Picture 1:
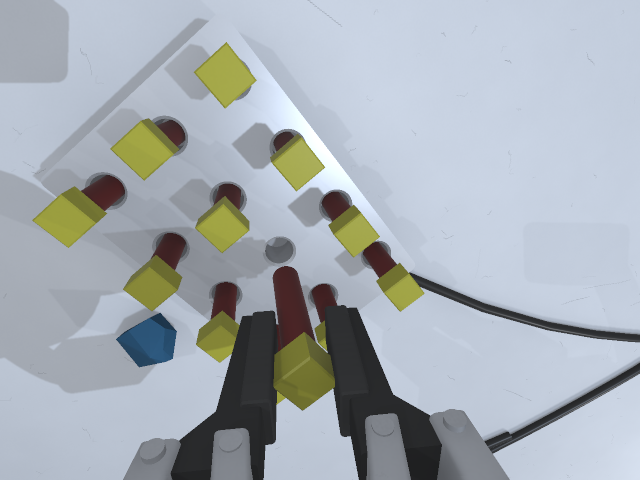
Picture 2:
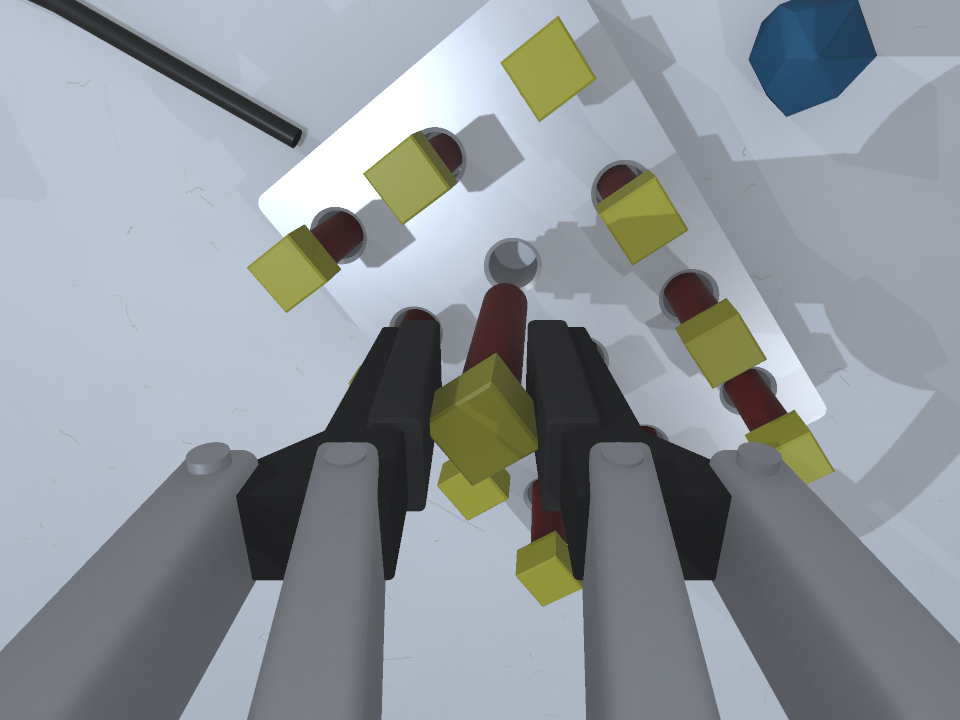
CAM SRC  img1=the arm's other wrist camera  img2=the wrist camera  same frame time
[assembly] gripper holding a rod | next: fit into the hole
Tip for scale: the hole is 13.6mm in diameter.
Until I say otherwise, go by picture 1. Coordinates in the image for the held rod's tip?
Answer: (285, 277)

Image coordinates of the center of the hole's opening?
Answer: (279, 251)

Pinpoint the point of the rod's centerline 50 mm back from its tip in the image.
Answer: (301, 361)

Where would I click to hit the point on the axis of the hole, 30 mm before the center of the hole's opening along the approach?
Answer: (285, 282)

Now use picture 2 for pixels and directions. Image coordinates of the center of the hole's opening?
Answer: (512, 266)

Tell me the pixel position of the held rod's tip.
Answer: (505, 304)

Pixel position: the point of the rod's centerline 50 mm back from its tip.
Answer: (486, 407)

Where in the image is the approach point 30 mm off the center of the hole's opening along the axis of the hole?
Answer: (506, 302)

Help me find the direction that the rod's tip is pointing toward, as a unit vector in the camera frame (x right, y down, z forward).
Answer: [0.09, -0.41, 0.91]

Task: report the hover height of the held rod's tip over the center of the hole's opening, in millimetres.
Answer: 28 mm

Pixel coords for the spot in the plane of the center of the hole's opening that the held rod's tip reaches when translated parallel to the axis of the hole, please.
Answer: (510, 270)

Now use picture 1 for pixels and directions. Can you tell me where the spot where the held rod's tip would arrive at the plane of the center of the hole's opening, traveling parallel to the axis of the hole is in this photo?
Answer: (280, 249)

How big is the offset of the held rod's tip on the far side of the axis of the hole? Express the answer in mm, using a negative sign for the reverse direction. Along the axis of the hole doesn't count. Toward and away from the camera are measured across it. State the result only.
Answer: -1

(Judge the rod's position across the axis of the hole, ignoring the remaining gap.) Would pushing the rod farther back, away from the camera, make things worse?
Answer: No

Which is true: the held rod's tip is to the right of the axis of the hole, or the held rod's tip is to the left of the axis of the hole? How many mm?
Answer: Right, 1 mm

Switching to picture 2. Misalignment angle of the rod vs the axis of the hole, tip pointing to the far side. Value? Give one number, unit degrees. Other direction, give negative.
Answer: 0.0
